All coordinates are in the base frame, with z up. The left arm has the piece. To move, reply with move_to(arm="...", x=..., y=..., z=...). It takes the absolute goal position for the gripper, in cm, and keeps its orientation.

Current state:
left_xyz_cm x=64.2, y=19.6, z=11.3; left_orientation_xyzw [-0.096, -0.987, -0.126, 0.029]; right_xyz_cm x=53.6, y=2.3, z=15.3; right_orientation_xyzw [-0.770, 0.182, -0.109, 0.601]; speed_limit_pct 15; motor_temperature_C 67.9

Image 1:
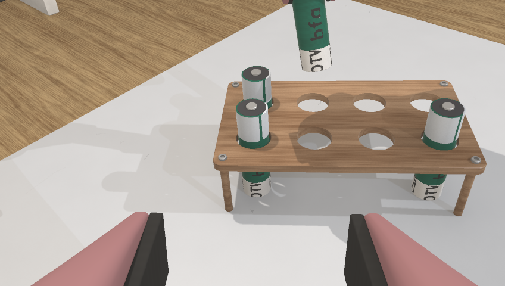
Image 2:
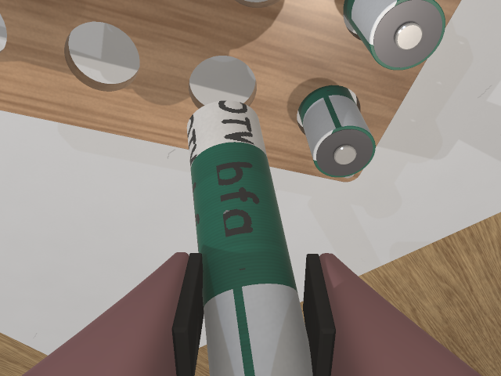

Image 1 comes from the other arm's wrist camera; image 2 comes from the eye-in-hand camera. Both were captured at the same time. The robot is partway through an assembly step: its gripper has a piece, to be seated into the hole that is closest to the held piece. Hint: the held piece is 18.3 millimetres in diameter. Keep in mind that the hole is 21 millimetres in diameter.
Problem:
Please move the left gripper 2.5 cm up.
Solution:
move_to(arm="left", x=64.2, y=19.6, z=13.8)
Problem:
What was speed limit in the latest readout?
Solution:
15%
